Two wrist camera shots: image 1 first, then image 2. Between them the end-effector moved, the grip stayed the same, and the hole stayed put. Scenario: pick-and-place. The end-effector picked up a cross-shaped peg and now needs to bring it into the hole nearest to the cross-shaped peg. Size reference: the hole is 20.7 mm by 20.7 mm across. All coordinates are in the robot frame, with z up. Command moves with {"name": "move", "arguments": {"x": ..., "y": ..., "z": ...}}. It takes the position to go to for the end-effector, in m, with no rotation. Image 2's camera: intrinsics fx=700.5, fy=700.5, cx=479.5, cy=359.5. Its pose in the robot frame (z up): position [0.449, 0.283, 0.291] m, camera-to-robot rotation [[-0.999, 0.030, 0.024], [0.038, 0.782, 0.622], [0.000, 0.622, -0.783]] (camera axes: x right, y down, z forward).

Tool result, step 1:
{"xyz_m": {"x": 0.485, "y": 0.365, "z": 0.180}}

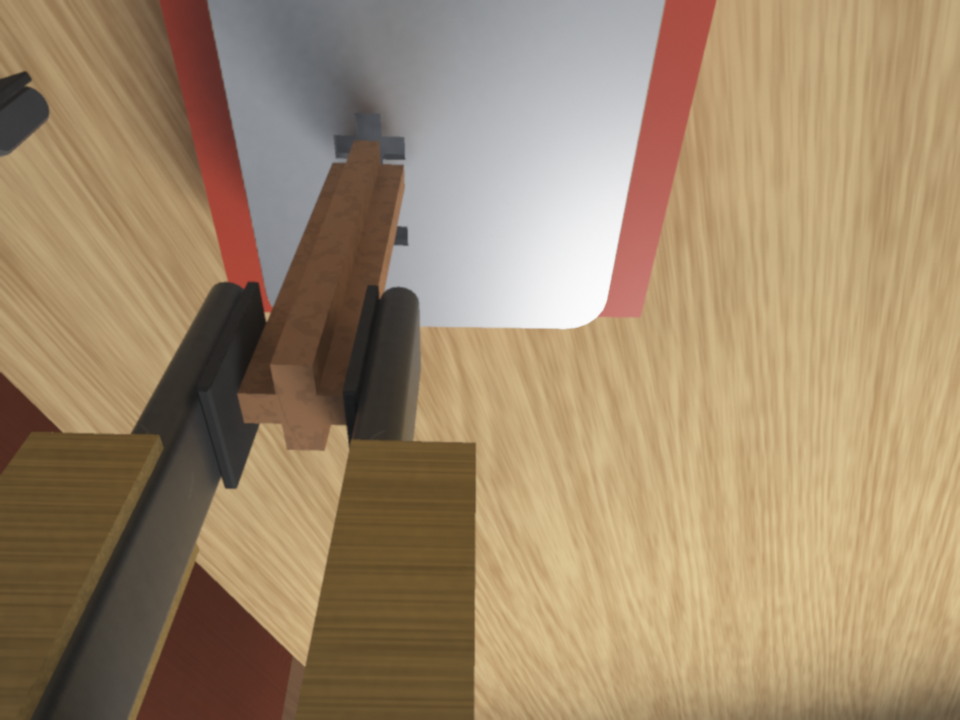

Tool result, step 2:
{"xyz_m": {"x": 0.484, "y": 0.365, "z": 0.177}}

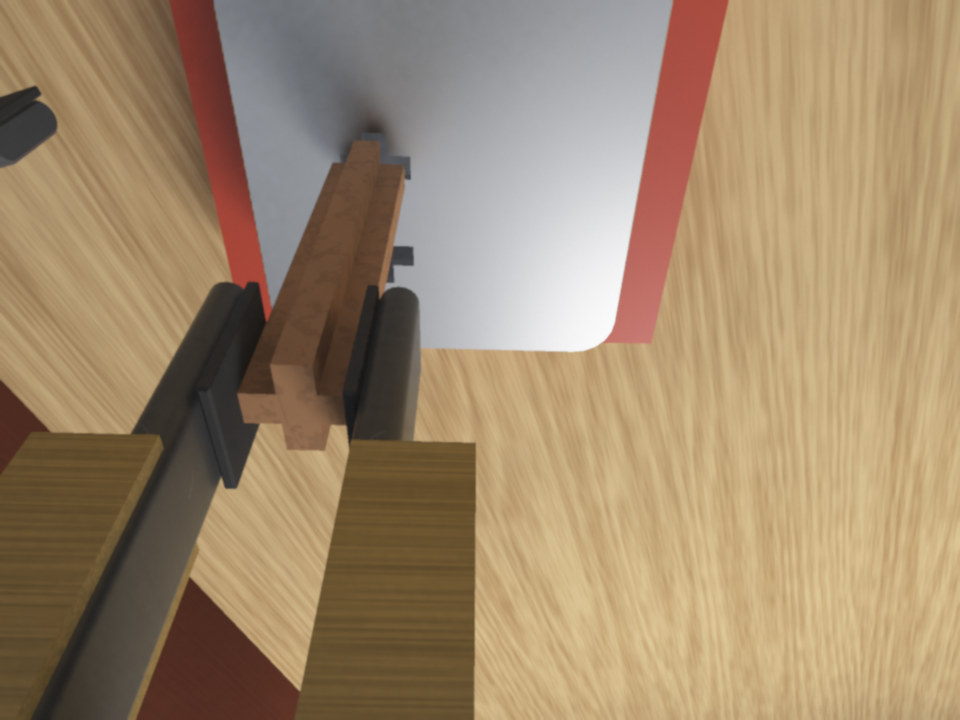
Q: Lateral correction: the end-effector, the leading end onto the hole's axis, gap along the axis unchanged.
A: {"name": "move", "arguments": {"x": 0.483, "y": 0.365, "z": 0.177}}

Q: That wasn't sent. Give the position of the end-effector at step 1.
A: {"x": 0.485, "y": 0.365, "z": 0.180}

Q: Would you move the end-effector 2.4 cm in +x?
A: {"name": "move", "arguments": {"x": 0.508, "y": 0.365, "z": 0.177}}
